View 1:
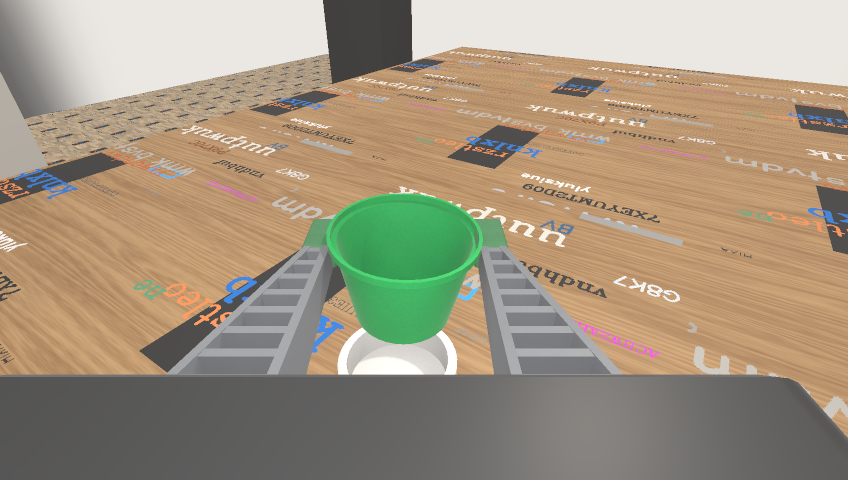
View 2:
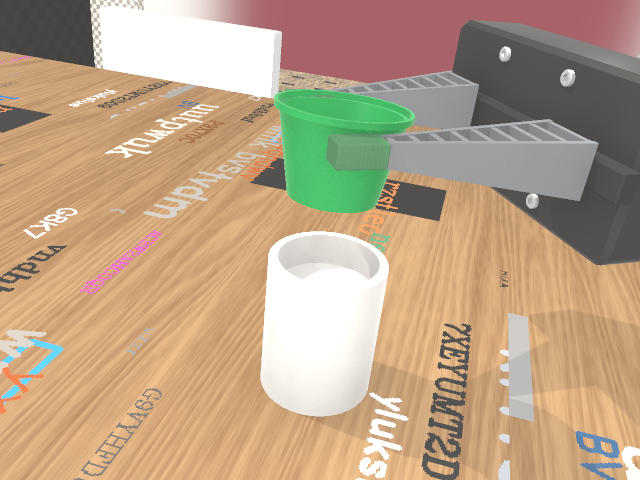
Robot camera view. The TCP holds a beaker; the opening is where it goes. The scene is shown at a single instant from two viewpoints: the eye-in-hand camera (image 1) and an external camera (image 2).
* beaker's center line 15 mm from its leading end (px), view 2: [338, 150]
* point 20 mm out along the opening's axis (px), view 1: [395, 313]
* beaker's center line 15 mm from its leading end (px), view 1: [404, 271]
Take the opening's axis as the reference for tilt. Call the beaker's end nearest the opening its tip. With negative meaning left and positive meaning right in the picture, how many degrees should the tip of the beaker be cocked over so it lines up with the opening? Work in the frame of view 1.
3°
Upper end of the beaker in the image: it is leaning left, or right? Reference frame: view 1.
right
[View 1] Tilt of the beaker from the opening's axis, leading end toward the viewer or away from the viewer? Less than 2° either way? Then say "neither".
away
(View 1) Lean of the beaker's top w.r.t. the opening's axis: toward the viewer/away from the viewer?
toward
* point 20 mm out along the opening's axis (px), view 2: [335, 204]
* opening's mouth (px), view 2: [329, 258]
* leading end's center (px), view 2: [332, 195]
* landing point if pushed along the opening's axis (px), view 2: [325, 255]
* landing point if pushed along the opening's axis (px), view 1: [404, 356]
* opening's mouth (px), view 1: [397, 357]
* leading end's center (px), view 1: [403, 307]
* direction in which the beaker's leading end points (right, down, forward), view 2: [-0.13, 0.90, 0.41]
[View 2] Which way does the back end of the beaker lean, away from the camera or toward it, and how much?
Away from the camera, 4 degrees.
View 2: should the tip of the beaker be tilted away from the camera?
yes
